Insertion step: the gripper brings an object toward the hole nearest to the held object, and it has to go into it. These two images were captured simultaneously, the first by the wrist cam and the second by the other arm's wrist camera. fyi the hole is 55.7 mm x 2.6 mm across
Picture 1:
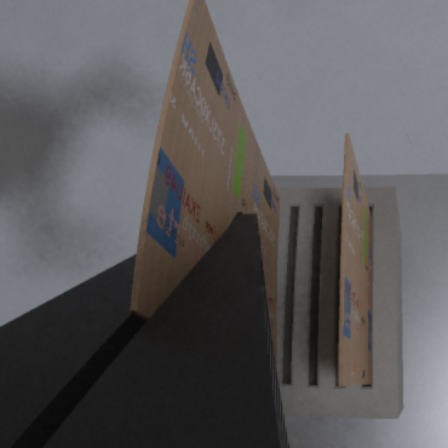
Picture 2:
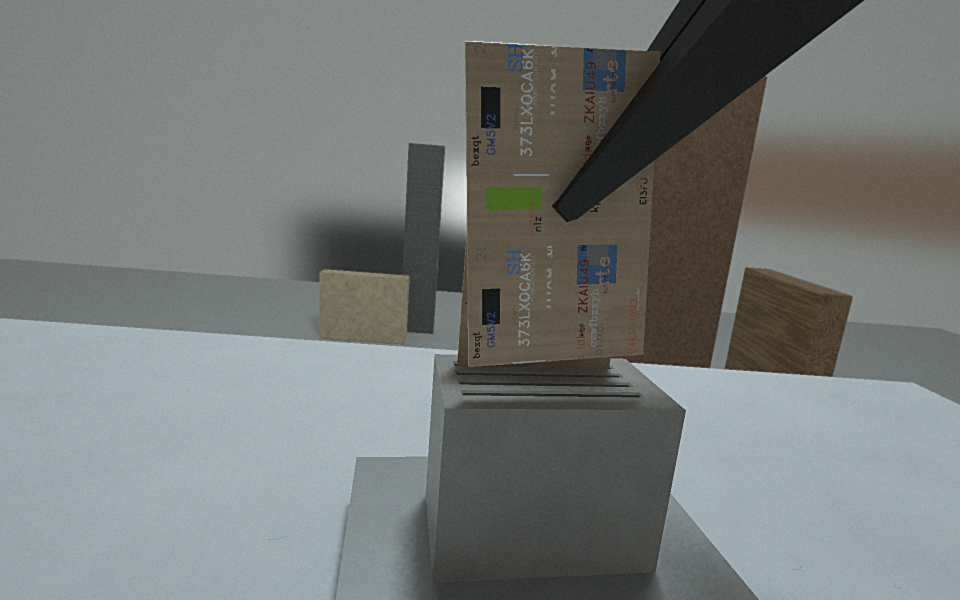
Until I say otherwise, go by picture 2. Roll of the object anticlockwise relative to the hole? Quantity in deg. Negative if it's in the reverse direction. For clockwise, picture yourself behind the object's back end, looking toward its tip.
3

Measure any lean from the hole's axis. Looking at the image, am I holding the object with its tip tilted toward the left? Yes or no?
No

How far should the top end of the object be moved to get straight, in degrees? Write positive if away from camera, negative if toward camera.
-2°

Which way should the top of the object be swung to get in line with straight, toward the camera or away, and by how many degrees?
Toward the camera, 2°

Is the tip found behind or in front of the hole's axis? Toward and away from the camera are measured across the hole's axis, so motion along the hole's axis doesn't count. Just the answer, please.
in front

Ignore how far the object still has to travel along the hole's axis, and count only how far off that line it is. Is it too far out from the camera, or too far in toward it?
Too far in toward the camera, 1.3 mm.

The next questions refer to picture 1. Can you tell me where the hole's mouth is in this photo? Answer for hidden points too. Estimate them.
(289, 292)

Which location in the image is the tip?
(275, 284)

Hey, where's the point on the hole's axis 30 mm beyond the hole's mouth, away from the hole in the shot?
(261, 271)

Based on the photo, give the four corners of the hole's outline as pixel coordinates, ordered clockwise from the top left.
(290, 205), (298, 205), (290, 384), (281, 383)

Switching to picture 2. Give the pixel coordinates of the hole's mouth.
(554, 393)

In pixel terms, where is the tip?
(558, 360)

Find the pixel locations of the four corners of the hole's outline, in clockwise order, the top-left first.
(462, 390), (638, 393), (642, 396), (463, 394)

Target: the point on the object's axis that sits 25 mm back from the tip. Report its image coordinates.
(560, 276)

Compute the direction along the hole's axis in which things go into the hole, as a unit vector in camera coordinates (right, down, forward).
[-0.08, 0.97, 0.24]

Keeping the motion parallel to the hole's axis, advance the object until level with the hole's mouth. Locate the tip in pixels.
(554, 395)

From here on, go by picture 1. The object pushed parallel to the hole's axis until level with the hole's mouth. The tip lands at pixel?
(285, 291)
